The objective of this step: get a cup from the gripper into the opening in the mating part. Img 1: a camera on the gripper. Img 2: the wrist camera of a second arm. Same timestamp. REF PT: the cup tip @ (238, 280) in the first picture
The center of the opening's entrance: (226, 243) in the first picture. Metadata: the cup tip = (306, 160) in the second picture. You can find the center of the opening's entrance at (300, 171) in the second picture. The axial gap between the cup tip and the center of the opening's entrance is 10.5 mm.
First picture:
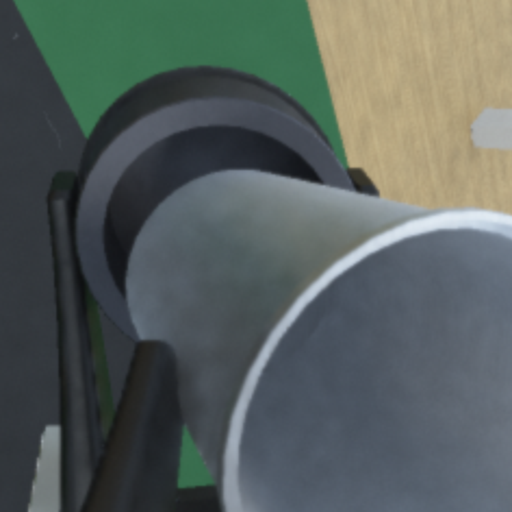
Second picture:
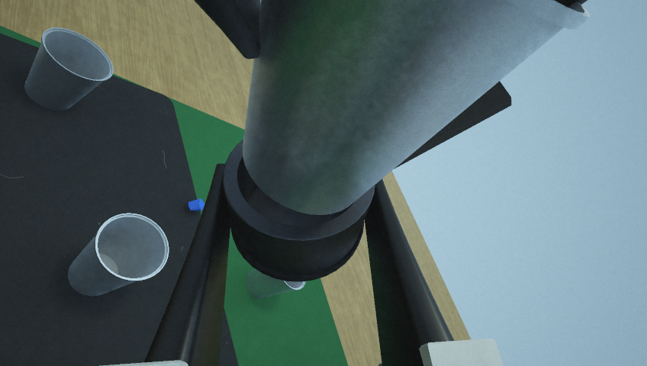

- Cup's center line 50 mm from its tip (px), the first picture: (373, 384)
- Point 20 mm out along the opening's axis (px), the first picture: (234, 277)
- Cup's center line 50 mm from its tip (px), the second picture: (389, 11)
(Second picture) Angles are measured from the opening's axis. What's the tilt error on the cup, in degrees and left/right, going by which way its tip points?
17.7° left
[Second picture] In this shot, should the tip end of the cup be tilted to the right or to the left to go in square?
It should be tilted to the right.
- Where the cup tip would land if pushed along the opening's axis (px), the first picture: (234, 263)
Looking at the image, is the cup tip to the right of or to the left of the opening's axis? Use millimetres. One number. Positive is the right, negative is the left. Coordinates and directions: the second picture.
2
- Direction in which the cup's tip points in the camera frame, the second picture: [-0.39, 0.58, 0.71]
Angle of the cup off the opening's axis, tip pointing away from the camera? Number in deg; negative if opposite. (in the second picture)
-1.6
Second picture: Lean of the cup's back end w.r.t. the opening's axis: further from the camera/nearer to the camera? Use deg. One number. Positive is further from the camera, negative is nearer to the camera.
1.6
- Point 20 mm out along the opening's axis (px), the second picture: (303, 130)
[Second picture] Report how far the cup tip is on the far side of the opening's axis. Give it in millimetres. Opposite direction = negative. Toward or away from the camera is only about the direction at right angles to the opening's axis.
-4
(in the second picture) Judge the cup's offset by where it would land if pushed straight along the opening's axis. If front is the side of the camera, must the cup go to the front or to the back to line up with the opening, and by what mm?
To the back, 4 mm.
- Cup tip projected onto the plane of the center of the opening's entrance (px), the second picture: (304, 180)
